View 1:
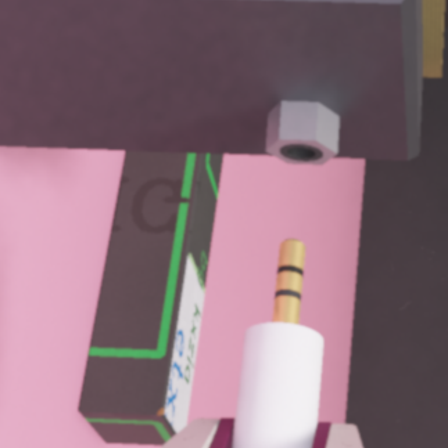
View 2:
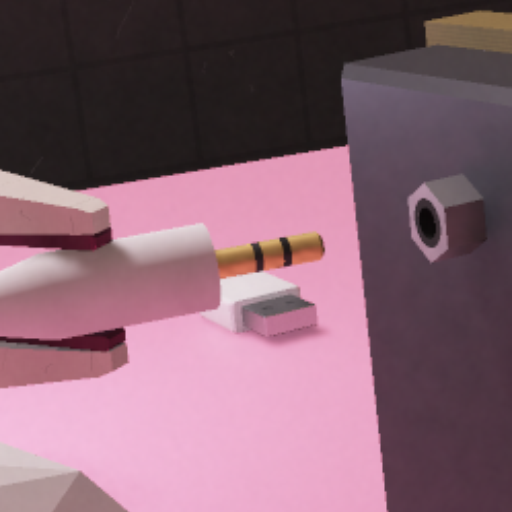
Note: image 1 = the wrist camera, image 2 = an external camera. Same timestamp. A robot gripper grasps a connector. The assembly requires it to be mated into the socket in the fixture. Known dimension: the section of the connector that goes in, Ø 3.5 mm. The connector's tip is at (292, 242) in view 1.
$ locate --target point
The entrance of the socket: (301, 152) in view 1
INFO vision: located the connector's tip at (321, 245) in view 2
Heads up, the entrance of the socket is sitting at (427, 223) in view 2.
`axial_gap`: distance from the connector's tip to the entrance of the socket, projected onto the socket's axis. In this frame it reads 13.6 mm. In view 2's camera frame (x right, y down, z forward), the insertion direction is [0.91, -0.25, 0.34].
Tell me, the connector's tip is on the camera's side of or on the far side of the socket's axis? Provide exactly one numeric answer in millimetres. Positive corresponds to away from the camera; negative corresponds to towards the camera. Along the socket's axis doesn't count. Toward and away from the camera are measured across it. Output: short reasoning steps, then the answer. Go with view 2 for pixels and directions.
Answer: View 2: tip at (321, 245), socket at (427, 223)
View 1: tip at (292, 242), socket at (301, 152)
Let g be the gap along the axis, d the offset away from view 2's camera, and s the offset downward in view 2
s ≈ -0.4 mm
In view 2 it looks 12.9 mm out along the axis: 0.88 g + 0.48 d = 12.9
In view 1 it looks 11.9 mm out along the axis: 0.93 g - 0.35 d + 0.15 s = 11.9
Solving: g = 13.6 mm, d = 2.0 mm
Answer: +2.0
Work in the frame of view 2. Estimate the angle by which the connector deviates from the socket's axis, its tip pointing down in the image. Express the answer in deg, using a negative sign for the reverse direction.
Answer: +3
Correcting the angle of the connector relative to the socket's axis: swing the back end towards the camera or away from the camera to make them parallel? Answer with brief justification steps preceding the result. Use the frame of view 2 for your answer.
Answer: If it were straight, the connector would be seen about 65° from end-on
It's seen about 75° from end-on
Its back end leans 75 - 65 = 10° away from the camera, so its tip points towards the camera
Answer: Towards
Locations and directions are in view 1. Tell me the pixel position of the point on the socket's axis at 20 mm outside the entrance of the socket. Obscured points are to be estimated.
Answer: (292, 292)
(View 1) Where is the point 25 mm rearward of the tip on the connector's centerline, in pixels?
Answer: (276, 418)
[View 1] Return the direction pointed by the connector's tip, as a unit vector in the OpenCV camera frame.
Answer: [0.05, -0.95, 0.32]
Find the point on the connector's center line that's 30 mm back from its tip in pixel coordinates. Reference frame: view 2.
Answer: (77, 291)
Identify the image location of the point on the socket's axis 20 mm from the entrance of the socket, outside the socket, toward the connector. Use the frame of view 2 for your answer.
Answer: (280, 258)
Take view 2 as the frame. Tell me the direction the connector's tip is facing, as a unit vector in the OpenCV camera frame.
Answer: [0.96, -0.20, 0.17]
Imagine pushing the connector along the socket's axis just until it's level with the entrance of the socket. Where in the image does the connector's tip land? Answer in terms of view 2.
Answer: (419, 221)
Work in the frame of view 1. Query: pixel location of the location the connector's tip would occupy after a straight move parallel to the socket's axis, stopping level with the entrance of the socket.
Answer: (299, 147)
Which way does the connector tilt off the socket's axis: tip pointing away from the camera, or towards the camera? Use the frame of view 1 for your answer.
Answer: Away
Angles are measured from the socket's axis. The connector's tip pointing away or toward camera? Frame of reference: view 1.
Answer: away
